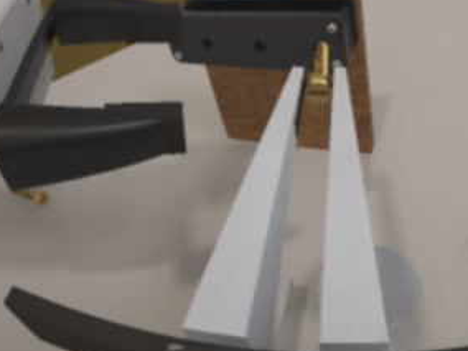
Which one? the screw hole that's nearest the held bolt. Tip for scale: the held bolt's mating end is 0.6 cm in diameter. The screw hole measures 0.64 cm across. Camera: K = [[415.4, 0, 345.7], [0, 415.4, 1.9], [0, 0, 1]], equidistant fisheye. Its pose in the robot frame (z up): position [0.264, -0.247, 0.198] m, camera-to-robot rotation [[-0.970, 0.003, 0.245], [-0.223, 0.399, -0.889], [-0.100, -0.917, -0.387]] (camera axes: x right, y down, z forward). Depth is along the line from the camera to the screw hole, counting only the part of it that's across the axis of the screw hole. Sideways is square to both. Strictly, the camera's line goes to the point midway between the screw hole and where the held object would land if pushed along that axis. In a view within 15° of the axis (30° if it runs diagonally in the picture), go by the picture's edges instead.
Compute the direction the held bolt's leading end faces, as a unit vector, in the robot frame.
[0.23, -0.97, -0.04]

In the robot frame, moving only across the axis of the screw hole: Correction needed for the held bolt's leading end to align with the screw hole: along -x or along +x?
+x

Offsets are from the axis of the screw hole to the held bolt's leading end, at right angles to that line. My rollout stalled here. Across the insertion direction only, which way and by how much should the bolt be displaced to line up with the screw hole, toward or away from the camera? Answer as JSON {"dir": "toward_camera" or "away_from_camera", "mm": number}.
{"dir": "away_from_camera", "mm": 6}

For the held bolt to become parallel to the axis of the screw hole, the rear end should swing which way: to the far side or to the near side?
Far side

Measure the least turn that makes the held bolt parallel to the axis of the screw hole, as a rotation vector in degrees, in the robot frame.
[-2, 0, -13]

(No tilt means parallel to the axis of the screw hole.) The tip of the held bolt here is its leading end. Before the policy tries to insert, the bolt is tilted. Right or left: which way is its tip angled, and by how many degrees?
Left, 10 degrees
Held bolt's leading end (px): [323, 48]
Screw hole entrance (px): [319, 48]
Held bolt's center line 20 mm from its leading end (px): [320, 69]
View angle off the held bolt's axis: 27°
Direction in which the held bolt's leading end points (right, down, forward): [0.00, -0.35, 0.94]
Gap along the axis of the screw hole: 8 mm
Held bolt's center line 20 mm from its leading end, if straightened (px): [310, 71]
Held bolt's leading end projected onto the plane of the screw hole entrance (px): [327, 40]
